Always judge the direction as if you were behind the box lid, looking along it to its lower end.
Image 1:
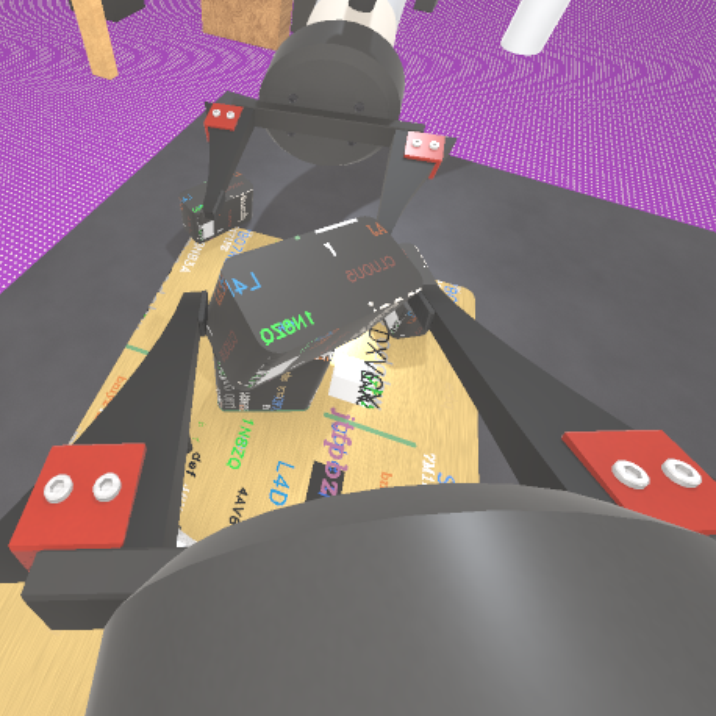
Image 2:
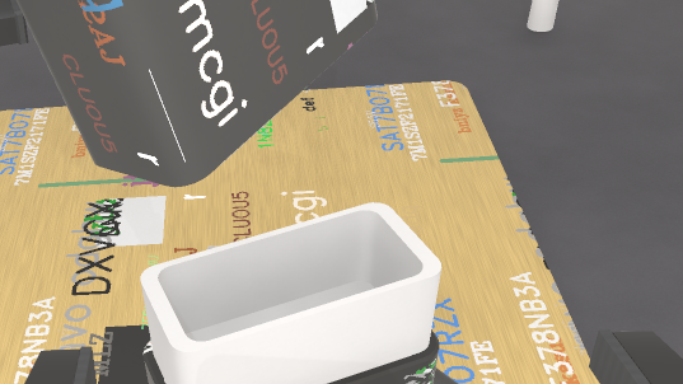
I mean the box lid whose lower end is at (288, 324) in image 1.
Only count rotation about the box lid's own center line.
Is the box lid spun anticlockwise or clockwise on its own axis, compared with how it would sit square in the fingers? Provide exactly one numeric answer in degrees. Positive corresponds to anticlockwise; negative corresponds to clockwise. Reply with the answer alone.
+26
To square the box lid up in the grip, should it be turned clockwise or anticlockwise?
Clockwise
